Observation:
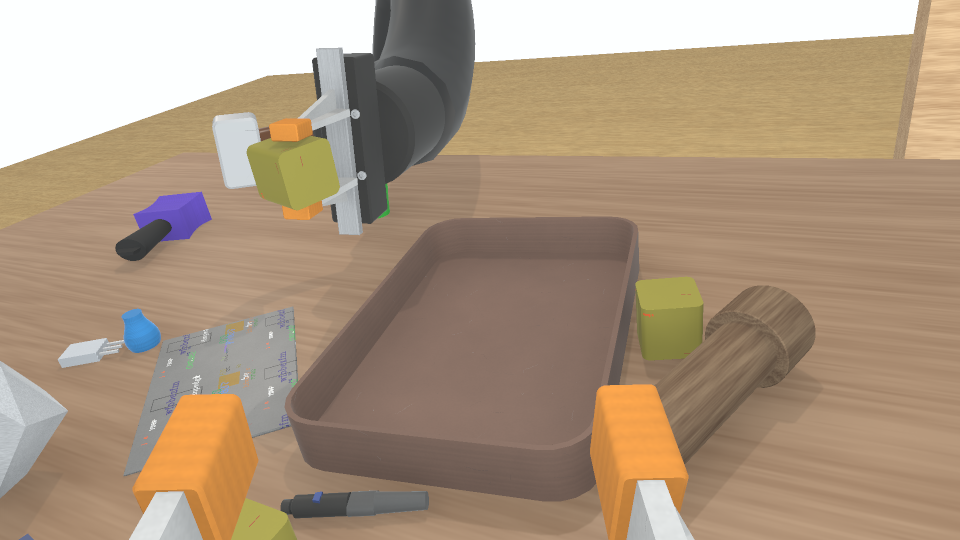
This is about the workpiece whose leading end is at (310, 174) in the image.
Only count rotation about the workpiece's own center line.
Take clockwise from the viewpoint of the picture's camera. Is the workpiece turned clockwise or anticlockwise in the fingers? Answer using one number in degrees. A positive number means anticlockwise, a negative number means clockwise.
7.6
